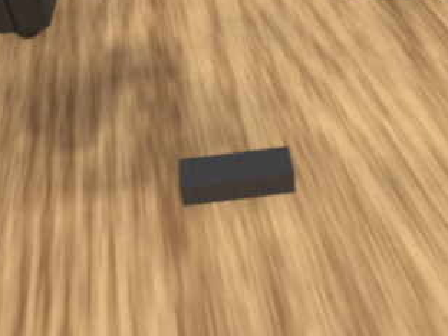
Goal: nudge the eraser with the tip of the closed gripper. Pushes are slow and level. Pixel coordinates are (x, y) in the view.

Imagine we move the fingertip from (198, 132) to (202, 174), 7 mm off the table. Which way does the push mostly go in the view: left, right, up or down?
down

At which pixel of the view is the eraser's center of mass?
(236, 175)

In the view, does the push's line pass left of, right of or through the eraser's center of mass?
Left of it

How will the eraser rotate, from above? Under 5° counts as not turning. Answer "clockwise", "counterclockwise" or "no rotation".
counterclockwise
